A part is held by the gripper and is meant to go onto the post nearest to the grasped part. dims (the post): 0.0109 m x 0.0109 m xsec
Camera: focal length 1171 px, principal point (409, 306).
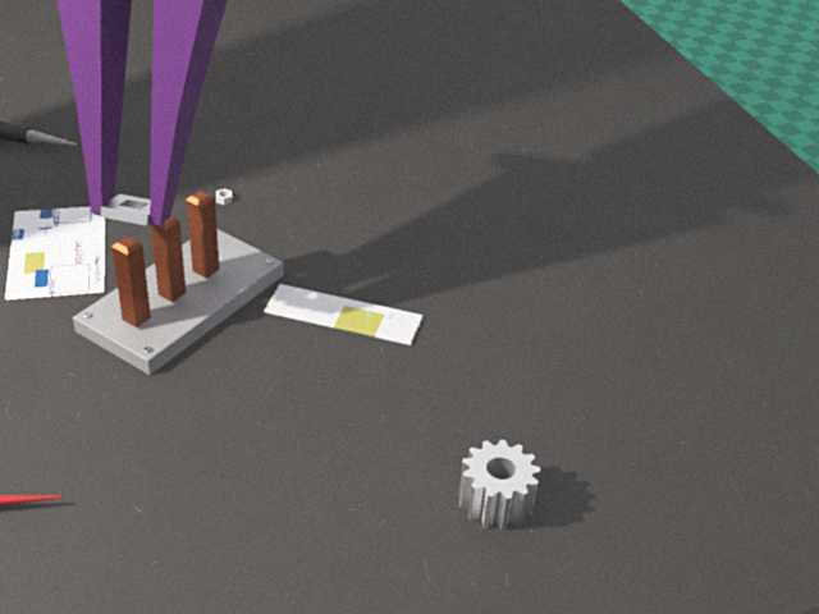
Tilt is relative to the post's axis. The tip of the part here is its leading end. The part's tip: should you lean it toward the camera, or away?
away
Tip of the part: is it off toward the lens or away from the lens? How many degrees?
Toward the lens, 17°
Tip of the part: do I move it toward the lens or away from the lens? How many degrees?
Away from the lens, 17°
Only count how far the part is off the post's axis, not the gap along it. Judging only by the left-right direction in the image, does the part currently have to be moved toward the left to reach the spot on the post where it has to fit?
Yes
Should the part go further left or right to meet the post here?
left
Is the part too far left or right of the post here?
right
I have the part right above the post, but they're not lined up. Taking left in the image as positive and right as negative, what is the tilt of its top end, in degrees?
-9°
